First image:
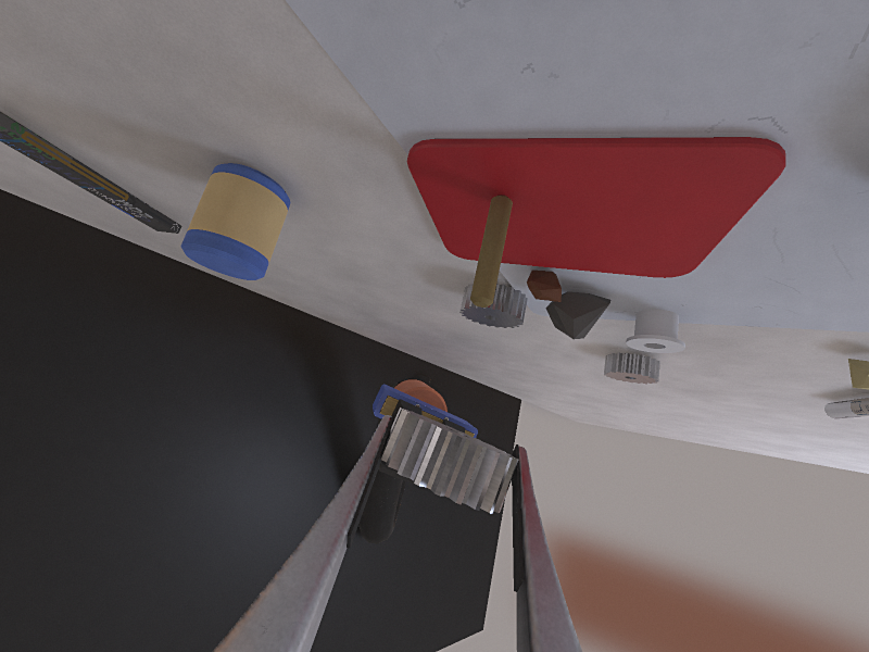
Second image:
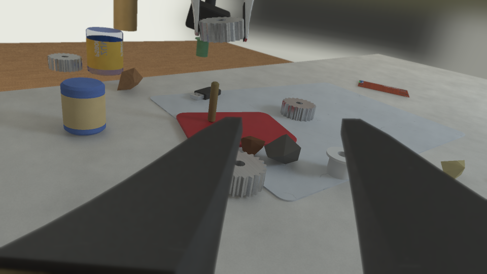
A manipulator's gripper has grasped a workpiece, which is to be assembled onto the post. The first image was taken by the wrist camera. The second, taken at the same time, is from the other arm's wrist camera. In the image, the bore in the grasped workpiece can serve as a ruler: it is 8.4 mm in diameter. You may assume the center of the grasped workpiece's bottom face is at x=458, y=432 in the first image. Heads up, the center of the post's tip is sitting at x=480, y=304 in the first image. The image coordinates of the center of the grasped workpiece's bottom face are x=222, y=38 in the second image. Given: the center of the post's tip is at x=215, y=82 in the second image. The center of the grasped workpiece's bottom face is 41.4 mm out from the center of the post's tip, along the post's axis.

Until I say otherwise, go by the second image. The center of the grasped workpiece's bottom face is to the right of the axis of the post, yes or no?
Yes

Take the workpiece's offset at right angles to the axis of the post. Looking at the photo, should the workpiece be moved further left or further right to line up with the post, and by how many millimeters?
Further left, 1.7 mm

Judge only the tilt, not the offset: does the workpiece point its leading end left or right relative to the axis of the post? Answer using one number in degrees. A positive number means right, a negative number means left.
10

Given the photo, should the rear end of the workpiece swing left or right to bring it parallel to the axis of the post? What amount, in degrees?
Right, 10 deg

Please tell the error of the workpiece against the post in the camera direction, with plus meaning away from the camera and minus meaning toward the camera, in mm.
-3.3 mm

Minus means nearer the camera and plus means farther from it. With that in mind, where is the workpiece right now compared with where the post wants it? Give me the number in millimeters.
-3.3 mm

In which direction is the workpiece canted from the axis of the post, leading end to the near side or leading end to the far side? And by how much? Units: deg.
Far side, 3 deg

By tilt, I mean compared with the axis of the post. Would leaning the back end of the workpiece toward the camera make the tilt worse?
Yes
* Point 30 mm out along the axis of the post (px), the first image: x=462, y=394
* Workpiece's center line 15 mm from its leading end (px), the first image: x=439, y=479
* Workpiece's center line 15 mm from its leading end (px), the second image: x=221, y=20
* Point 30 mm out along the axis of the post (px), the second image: x=218, y=50
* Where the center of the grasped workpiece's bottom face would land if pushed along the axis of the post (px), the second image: x=217, y=83
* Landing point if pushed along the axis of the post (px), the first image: x=483, y=308

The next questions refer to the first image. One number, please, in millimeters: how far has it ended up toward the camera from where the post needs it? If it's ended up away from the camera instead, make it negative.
-3.5 mm

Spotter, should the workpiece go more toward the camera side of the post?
Yes
